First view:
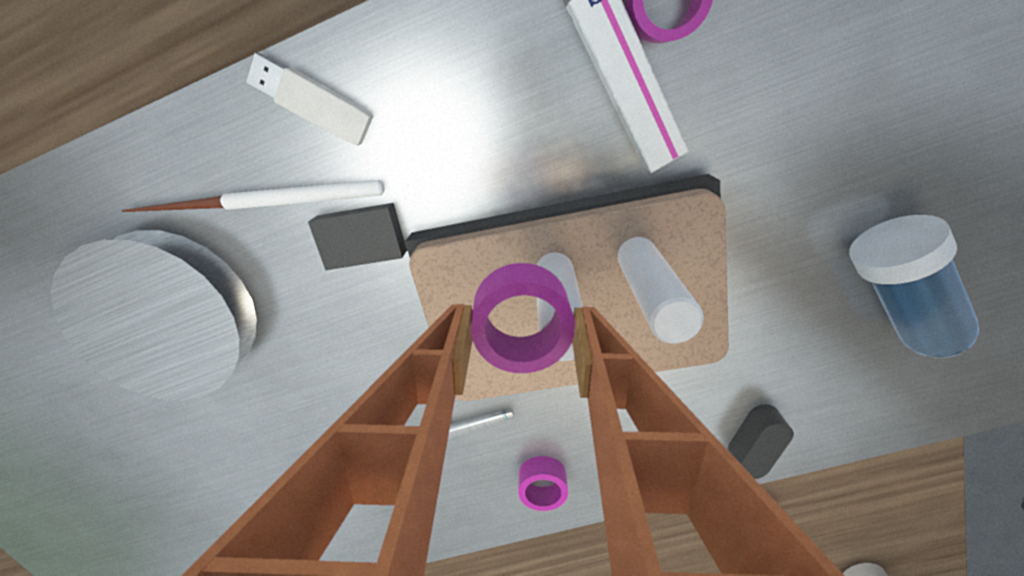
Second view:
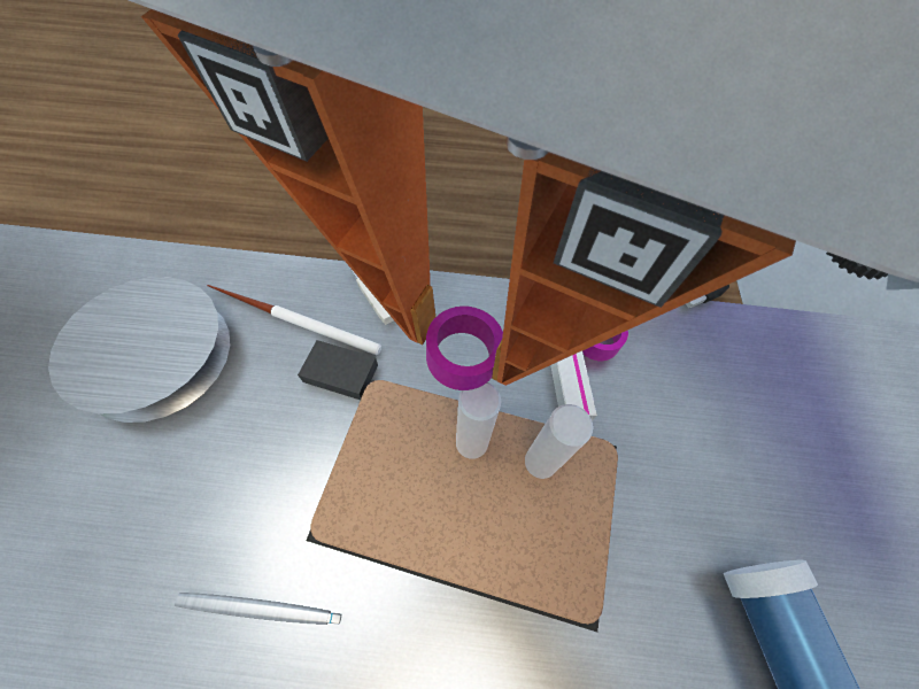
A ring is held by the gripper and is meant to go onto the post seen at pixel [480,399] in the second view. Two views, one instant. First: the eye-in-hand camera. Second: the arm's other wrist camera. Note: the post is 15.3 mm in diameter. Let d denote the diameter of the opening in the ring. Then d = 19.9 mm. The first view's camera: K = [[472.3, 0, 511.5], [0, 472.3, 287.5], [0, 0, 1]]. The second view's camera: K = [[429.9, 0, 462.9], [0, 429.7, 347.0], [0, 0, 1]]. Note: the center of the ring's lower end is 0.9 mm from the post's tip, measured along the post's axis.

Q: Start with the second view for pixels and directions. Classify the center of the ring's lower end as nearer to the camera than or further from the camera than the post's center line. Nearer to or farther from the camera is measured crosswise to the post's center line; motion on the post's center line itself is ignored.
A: further

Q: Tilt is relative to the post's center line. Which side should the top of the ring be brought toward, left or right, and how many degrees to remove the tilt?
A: Left, 3°

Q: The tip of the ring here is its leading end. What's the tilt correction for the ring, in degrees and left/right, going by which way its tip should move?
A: 3° right

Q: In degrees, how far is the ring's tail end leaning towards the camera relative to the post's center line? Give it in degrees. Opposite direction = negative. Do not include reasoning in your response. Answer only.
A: 1

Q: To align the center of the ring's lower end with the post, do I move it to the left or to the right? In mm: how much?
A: right, 8.2 mm
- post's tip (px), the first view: [564, 341]
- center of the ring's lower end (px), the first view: [520, 306]
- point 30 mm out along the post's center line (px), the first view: [573, 405]
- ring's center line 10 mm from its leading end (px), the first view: [522, 323]
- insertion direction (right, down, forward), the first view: [0.03, -0.41, 0.91]
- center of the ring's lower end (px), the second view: [462, 356]
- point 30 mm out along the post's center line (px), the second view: [487, 362]
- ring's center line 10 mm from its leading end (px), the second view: [464, 344]
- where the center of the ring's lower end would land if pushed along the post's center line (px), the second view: [462, 357]
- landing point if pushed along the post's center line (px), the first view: [520, 305]

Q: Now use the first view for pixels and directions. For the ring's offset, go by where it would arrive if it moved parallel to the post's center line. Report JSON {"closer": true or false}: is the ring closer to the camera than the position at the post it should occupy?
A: {"closer": true}

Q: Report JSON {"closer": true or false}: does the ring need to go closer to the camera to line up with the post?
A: {"closer": false}
